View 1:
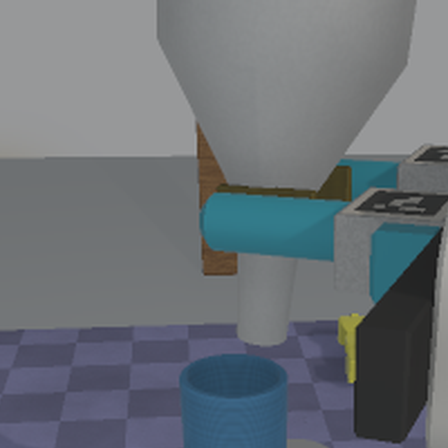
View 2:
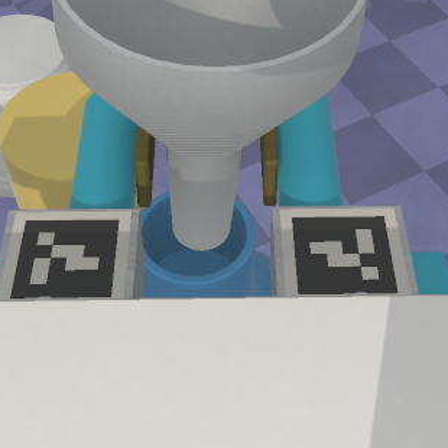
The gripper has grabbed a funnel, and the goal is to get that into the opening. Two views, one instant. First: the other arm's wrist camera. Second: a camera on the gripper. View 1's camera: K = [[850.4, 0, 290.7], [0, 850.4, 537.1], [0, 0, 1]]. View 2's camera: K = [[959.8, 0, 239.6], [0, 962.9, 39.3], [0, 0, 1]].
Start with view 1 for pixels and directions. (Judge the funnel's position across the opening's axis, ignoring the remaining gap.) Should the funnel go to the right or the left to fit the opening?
It should go to the left.
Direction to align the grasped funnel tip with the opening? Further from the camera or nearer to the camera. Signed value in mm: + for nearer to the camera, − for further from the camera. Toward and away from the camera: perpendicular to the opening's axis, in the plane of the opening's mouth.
-1.1
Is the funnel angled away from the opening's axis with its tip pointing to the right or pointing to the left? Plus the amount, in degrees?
left, 4.3°
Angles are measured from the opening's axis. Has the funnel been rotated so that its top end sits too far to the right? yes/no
yes
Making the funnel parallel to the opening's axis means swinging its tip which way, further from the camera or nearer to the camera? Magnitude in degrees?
nearer, 0.4°
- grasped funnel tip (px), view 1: (261, 335)
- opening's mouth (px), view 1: (233, 374)
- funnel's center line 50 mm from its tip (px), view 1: (283, 46)
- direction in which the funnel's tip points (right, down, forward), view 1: [-0.09, 0.81, 0.58]
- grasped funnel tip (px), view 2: (201, 225)
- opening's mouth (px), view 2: (194, 231)
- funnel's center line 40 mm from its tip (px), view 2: (207, 61)
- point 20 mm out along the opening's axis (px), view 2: (193, 156)
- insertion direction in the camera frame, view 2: [-0.02, 0.76, 0.65]
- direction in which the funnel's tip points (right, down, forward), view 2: [-0.05, 0.71, 0.70]
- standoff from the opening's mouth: 8.8 mm
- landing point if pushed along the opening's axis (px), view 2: (201, 257)
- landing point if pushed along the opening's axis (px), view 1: (261, 377)
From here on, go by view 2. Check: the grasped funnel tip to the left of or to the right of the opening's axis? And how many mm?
right, 1.3 mm
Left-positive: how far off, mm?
-1.3 mm
